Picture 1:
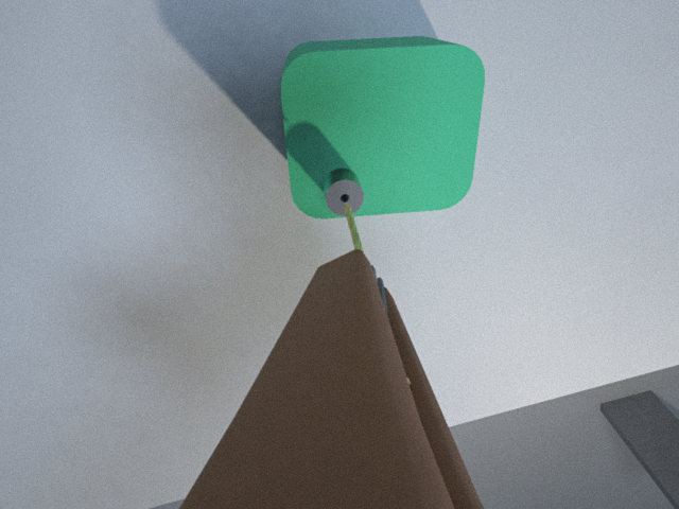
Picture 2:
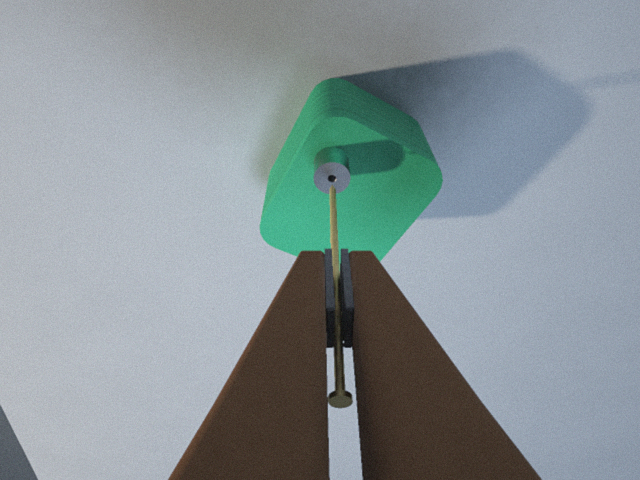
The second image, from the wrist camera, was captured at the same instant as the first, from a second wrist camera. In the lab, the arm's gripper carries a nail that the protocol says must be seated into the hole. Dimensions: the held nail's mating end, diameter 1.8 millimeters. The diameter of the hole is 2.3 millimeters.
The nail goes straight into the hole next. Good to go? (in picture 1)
Yes. It's lined up and straight, so slide it straight in.
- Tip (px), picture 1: (346, 203)
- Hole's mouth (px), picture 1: (344, 198)
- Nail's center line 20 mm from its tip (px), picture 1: (355, 237)
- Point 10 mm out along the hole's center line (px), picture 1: (348, 213)
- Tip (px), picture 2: (332, 184)
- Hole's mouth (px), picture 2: (331, 178)
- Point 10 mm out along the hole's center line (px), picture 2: (332, 197)
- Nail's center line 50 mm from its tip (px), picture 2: (337, 324)
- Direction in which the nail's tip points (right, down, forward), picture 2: [0.01, -0.64, 0.77]
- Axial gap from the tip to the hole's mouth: 3.4 mm
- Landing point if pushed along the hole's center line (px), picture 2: (332, 178)
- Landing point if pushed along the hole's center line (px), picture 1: (344, 198)
